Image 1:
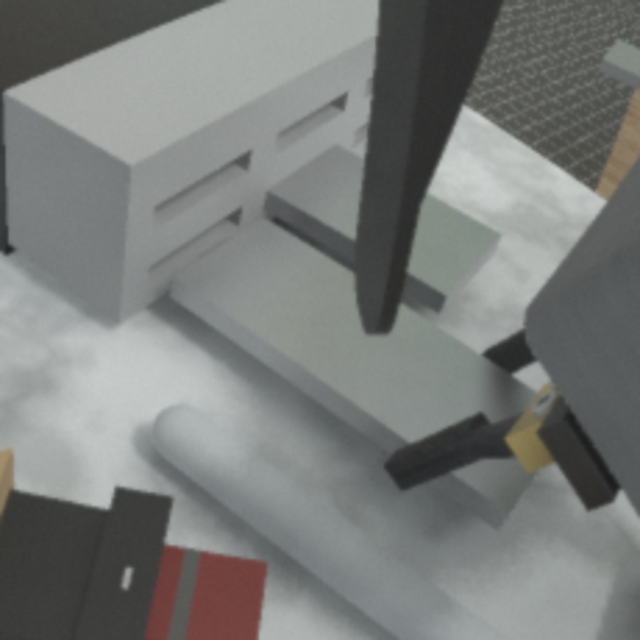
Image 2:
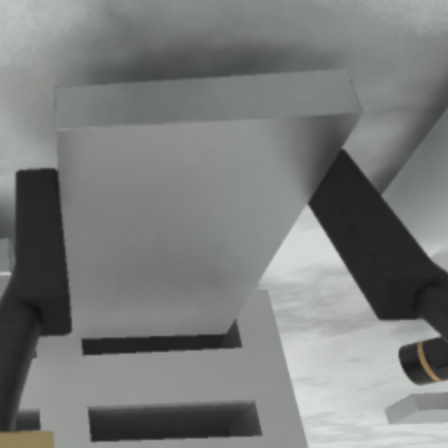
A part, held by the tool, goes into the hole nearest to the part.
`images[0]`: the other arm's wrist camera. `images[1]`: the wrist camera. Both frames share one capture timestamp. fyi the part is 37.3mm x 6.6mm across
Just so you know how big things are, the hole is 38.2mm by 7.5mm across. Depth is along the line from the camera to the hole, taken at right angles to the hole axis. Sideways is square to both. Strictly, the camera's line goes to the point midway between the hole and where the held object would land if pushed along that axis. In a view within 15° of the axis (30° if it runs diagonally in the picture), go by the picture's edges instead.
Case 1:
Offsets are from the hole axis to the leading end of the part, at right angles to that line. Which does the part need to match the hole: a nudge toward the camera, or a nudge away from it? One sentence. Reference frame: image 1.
It needs a nudge toward the camera.
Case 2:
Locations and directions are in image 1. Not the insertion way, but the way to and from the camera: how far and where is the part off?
4.0 mm too far from the camera
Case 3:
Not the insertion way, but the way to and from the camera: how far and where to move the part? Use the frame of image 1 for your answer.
4.0 mm closer to the camera
